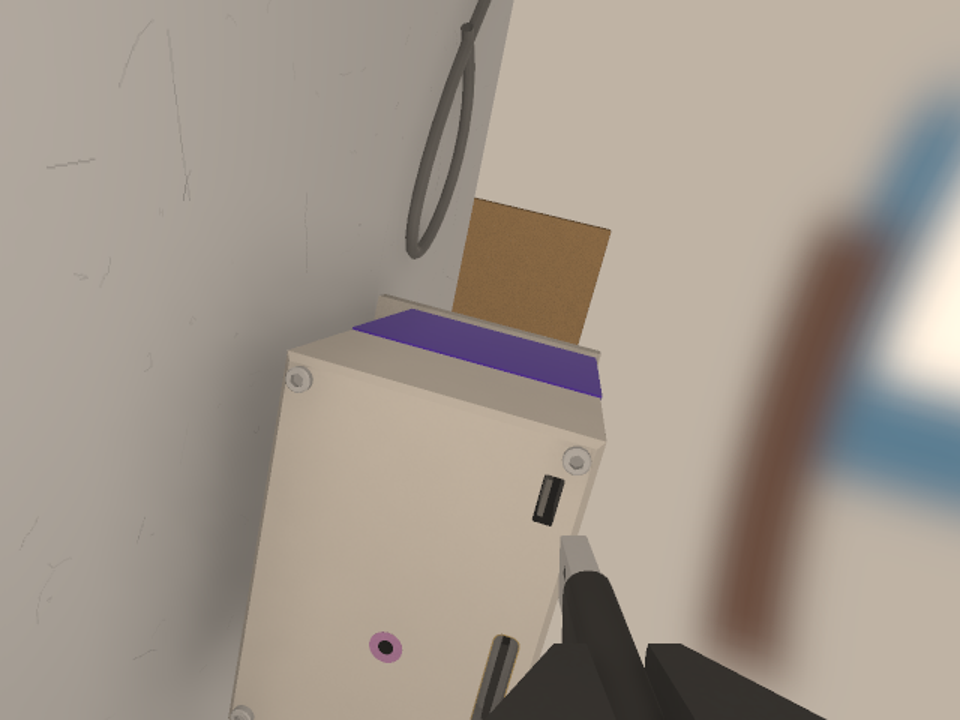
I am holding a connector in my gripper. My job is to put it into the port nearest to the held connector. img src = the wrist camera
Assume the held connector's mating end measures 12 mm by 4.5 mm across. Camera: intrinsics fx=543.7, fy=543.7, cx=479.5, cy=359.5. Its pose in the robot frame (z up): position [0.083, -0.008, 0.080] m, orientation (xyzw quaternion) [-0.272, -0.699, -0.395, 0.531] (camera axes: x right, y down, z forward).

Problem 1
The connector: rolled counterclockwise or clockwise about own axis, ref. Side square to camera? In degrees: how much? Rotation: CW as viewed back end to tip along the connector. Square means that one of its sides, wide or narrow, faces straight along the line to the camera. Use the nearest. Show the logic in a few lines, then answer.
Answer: Across its tip, its midline runs from [559, 567] to [585, 567]
Square to the camera, that would run from [559, 570] to [585, 564]
So it's rolled about 17° clockwise
Answer: 17° clockwise
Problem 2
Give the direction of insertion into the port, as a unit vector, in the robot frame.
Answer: [-0.71, 0.71, 0.00]
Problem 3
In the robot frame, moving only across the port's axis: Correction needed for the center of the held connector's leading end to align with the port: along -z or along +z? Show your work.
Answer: Move right ≈ -5.7 mm, along [-0.14, -0.14, 0.98]
Move farther from the camera ≈ 4.8 mm, along [0.69, 0.70, 0.19]
z: -5.7 × 0.98 + 4.8 × 0.19 = -4.7 mm
Answer: -z
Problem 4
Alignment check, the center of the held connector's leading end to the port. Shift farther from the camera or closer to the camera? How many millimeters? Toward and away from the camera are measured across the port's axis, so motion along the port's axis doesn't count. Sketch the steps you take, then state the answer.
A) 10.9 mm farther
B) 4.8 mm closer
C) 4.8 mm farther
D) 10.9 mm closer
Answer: Tip at [572, 567], port at [548, 500]
Gap along the axis ≈ 34.9 mm
Pushed straight in, it lands at [574, 484]
Its miss has a component of 19.2 px closer to the camera
Scale that way ≈ 4.0 px/mm
Offset = 19.2 / 4.0 = 4.8 mm
Answer: C
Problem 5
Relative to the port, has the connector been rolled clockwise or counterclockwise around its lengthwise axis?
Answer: Counterclockwise
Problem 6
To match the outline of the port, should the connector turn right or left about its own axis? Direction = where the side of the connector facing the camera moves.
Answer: Right
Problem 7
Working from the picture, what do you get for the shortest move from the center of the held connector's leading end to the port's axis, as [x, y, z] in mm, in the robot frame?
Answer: [4.1, 4.1, -4.6]
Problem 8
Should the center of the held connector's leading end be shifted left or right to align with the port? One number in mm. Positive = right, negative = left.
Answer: -5.7
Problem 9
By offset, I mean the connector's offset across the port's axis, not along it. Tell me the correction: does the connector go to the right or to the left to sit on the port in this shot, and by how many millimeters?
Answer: To the left, 5.7 millimeters
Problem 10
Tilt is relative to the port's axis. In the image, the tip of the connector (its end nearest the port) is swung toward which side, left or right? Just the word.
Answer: left
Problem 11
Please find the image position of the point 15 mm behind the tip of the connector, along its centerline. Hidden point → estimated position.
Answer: [589, 626]
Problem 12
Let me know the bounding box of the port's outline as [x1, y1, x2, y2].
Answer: [531, 473, 565, 527]
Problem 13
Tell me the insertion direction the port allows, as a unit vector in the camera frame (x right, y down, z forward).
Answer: [0.18, -0.18, 0.97]
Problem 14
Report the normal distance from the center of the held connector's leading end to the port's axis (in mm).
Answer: 7.4
